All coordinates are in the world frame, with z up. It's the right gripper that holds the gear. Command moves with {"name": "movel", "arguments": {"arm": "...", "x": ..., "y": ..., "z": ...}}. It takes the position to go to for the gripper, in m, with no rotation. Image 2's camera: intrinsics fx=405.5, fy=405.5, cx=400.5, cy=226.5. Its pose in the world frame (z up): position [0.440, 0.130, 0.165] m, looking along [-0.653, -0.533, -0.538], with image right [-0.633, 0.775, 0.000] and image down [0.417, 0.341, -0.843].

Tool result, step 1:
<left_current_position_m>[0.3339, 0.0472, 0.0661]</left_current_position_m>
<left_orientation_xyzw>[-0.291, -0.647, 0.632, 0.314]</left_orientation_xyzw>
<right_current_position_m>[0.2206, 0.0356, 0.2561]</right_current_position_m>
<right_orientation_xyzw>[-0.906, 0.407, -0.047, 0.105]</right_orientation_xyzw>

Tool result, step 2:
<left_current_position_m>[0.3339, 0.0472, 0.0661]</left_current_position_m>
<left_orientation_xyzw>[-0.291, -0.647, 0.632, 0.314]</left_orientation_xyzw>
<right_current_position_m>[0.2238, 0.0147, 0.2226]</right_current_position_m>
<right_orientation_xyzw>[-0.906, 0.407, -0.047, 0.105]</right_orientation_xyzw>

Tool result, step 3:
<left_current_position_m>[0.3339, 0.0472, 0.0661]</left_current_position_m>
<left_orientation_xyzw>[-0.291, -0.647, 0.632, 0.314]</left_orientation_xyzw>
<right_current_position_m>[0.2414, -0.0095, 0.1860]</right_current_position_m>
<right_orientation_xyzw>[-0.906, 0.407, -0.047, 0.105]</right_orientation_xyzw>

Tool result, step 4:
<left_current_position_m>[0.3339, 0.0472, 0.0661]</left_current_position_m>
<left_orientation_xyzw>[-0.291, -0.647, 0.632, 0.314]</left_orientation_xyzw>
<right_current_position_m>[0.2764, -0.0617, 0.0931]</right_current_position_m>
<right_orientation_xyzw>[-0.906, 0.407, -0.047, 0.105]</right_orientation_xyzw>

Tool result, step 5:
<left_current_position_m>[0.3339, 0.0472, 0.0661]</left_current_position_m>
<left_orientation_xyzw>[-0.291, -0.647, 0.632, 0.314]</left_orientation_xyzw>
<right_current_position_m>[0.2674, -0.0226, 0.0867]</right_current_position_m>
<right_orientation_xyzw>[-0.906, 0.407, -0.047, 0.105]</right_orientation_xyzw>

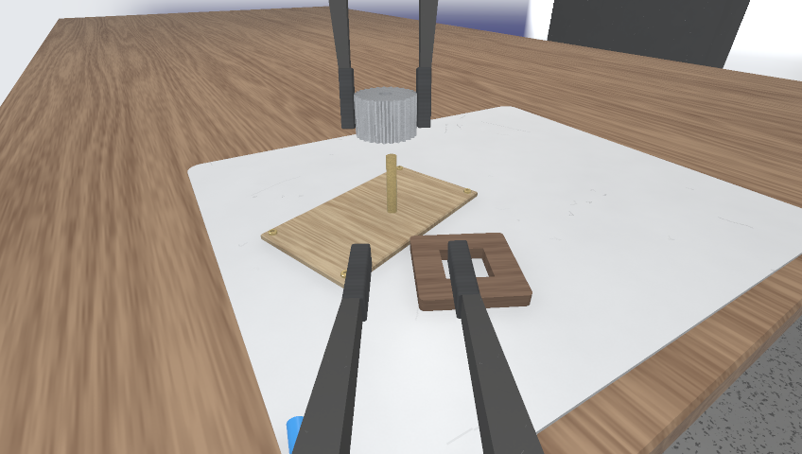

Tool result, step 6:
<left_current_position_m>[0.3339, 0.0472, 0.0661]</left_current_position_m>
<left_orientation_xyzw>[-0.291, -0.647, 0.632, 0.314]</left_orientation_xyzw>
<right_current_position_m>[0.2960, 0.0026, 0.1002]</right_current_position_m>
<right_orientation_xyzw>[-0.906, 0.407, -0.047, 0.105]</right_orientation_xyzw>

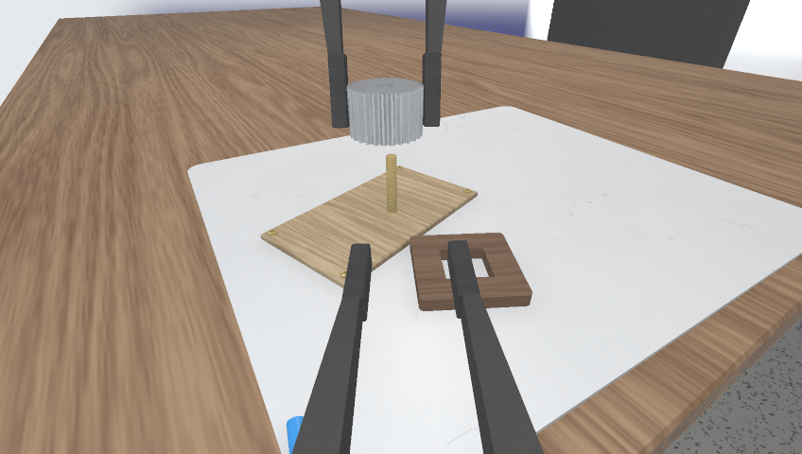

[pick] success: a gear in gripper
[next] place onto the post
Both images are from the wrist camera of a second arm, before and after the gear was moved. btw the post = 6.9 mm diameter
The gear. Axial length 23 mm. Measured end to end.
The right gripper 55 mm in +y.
{"name": "movel", "arguments": {"arm": "right", "x": 0.2960, "y": 0.0576, "z": 0.1002}}
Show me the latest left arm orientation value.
[-0.291, -0.647, 0.632, 0.314]
